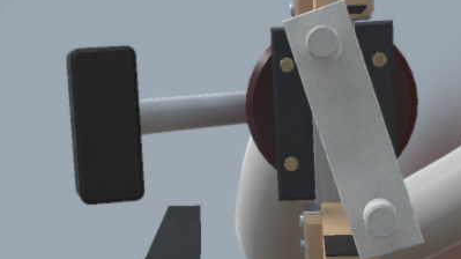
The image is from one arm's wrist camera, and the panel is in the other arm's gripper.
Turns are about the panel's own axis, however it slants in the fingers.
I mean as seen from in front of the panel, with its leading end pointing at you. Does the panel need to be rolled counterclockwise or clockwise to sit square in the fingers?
Clockwise

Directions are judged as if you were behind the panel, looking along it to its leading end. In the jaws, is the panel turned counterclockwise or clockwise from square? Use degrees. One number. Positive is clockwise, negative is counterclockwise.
+16
